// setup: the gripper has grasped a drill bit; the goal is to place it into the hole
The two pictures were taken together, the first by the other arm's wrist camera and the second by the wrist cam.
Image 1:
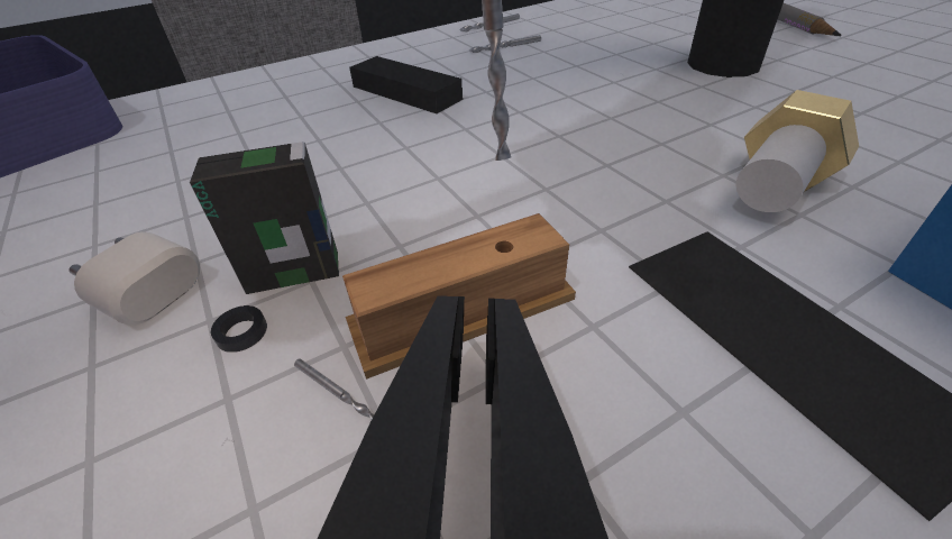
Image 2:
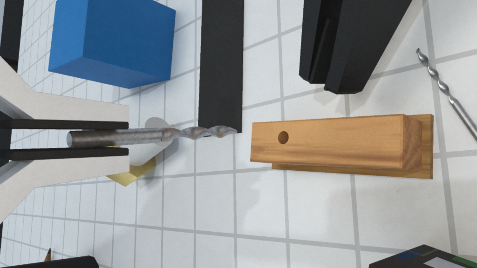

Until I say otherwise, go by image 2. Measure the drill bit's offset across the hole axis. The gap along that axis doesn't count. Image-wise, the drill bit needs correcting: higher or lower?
Higher
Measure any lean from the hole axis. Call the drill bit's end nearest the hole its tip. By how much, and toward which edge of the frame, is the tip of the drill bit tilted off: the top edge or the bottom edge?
9° toward the top edge
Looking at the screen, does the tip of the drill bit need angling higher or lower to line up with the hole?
Lower
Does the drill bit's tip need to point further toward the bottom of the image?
Yes
